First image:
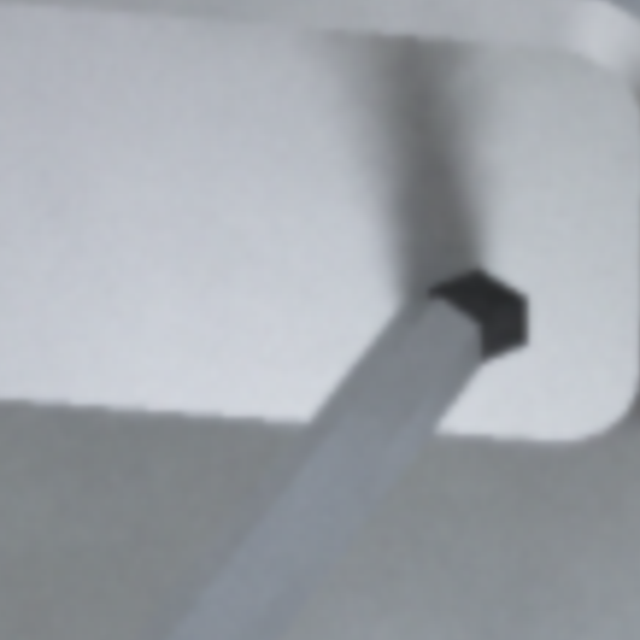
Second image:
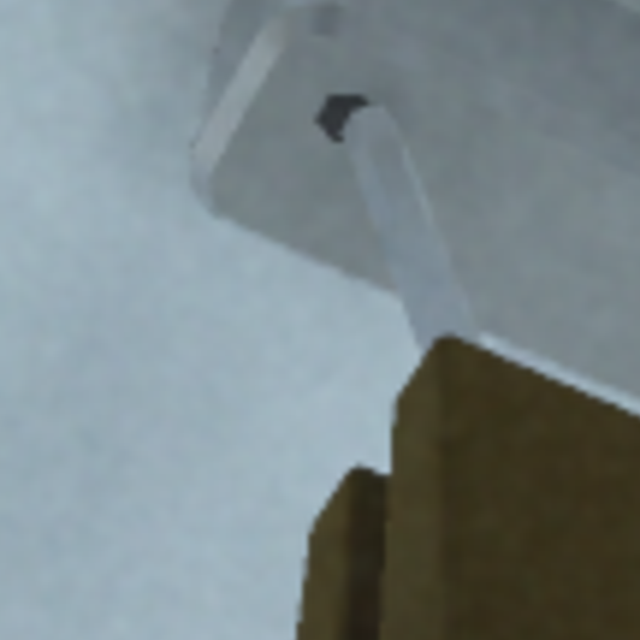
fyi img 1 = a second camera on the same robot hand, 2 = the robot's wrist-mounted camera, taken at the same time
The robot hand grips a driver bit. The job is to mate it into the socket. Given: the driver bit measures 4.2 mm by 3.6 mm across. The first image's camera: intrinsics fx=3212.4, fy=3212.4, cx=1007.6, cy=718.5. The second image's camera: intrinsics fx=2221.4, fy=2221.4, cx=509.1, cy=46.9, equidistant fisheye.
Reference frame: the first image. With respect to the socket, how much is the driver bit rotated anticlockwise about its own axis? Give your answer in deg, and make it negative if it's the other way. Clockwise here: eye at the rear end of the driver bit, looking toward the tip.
0
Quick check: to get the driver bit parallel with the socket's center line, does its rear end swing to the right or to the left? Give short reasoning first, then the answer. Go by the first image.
Tip at [442, 334]
20 mm back along its center line: [229, 610]
If it were straight, that would be at [364, 597]
The difference has a component of 127.7 px to the left
At about 27.4 px/mm, that's 127.7 / 27.4 = 4.7 mm
Its rear end leans asin(4.7 / 20) = 14° that way, so its tip points to the right
=> right
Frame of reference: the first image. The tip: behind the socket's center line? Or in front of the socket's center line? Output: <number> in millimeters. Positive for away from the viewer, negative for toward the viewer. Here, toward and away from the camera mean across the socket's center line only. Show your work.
The first image: tip at [442, 334], socket at [478, 317]
The second image: tip at [368, 125], socket at [347, 118]
Let g be the gap along the axis, d the offset away from the first image's camera, and s the offset to the right in the first image
s ≈ -1.2 mm
In the first image it looks 1.1 mm out along the axis: 0.5 g + 0.86 d + 0.01 s = 1.1
In the second image it looks 0.3 mm out along the axis: 0.54 g - 0.69 d - 0.48 s = 0.3
Solving: g = 0.7 mm, d = 0.9 mm
=> 0.9
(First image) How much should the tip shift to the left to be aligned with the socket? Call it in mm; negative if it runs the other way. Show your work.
Tip at [442, 334], socket at [478, 317]
Gap along the axis ≈ 0.6 mm
Pushed straight in, it lands at [444, 327]
Its miss has a component of 29.8 px to the left
Scale that way ≈ 24.07 px/mm
Offset = 29.8 / 24.07 = 1.2 mm
=> -1.2
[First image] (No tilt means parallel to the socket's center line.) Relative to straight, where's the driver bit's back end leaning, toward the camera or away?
It's leaning away from the camera.
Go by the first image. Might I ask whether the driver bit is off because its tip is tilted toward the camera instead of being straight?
Yes
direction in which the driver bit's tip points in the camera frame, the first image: [0.27, -0.61, 0.75]
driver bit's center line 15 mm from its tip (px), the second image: [415, 251]
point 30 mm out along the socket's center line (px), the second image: [316, 379]
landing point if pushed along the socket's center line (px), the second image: [368, 120]
